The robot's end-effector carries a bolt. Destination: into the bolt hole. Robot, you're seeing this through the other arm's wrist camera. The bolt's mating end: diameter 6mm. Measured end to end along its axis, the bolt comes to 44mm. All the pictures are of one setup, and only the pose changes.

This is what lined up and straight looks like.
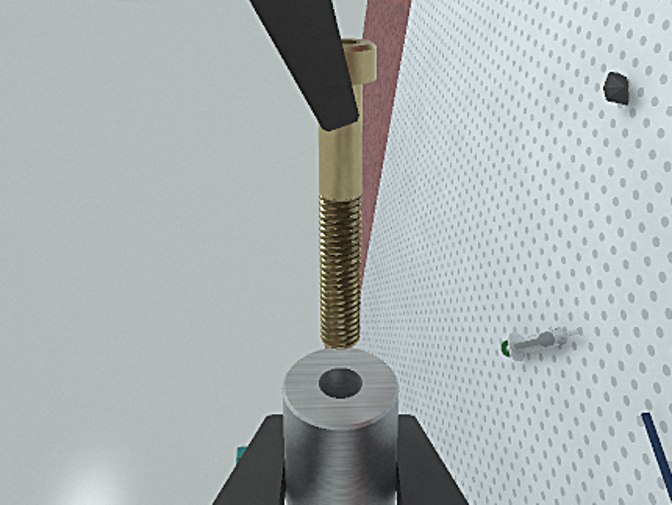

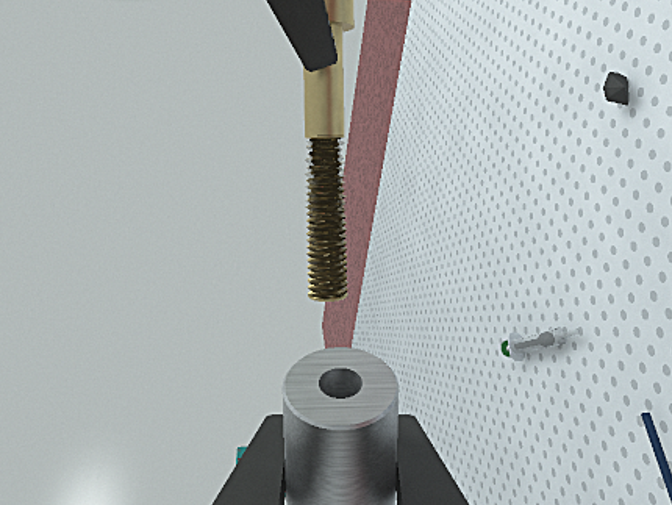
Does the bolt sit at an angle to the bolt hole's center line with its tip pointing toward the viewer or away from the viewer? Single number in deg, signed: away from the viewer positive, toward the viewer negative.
-17
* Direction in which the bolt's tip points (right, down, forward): [0.02, 1.00, -0.01]
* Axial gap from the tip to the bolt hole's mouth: 14.9 mm

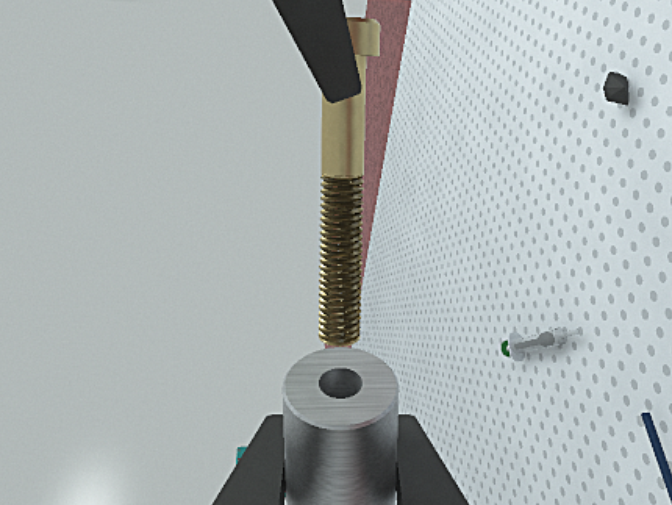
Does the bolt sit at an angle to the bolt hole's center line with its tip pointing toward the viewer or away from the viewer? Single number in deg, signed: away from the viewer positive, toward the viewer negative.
-11
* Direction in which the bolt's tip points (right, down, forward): [-0.02, 0.99, 0.10]
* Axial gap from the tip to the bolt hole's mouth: 11.1 mm

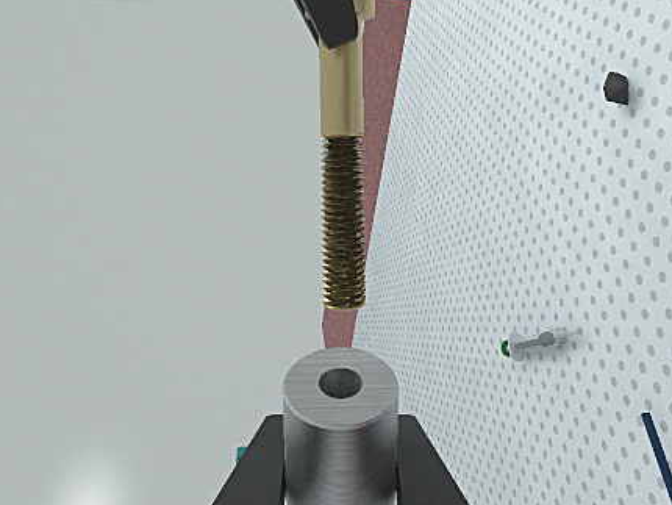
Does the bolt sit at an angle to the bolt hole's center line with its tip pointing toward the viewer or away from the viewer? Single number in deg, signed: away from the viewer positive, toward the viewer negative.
-15
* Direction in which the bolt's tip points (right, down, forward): [0.01, 1.00, 0.03]
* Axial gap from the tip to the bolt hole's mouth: 16.5 mm

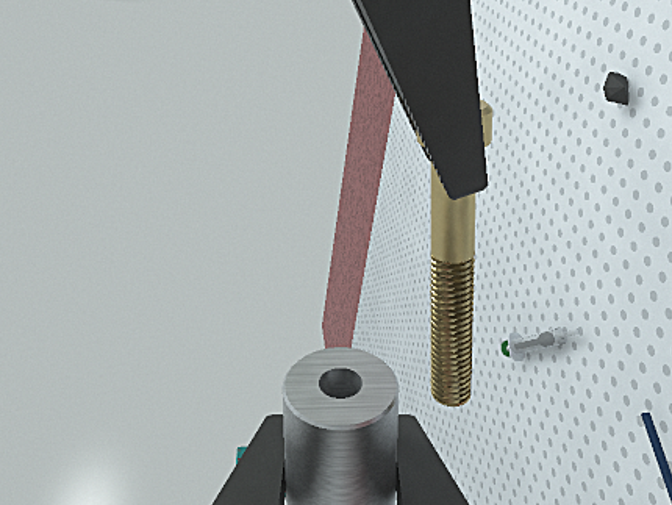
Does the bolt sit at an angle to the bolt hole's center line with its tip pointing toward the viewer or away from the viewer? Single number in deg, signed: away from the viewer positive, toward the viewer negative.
1
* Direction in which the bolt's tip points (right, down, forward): [0.05, 0.95, 0.30]
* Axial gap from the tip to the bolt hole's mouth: 0.8 mm
